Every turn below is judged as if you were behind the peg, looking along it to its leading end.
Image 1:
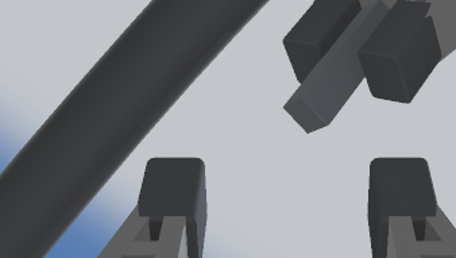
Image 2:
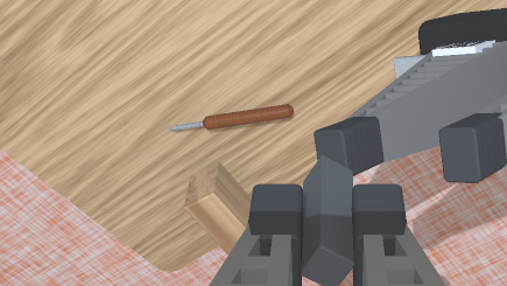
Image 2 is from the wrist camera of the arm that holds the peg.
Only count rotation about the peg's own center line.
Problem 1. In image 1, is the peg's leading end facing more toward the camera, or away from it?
Toward
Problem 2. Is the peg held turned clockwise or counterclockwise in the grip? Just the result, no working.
Clockwise
